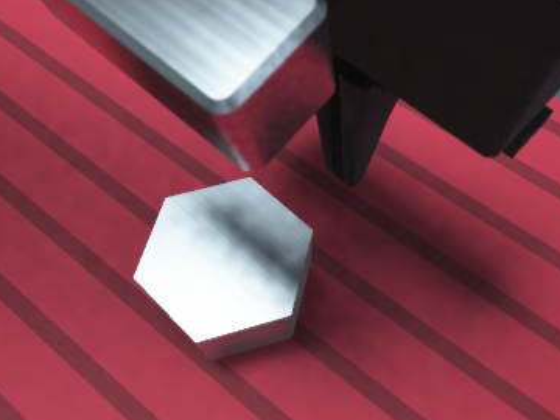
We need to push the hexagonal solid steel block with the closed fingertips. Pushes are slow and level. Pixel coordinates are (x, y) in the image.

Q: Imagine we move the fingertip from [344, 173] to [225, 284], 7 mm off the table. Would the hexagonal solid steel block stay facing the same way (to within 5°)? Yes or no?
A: Yes
